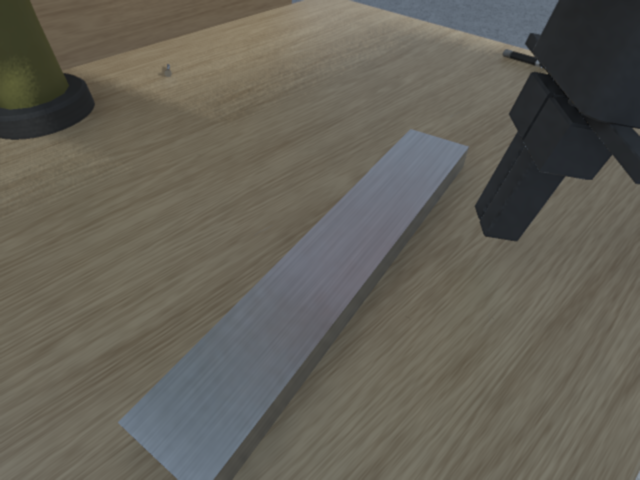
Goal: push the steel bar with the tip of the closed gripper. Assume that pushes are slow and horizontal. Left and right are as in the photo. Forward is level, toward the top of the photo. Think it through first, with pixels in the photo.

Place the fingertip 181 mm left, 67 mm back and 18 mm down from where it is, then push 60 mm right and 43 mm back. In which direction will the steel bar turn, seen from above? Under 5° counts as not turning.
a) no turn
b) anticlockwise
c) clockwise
Center of mass: (344, 255)
Path: (135, 356) to (253, 457)
Looking along the push, its line passes 106 mm right of the center of mass.
Pushing on the right turns it counterclockwise.
Answer: b
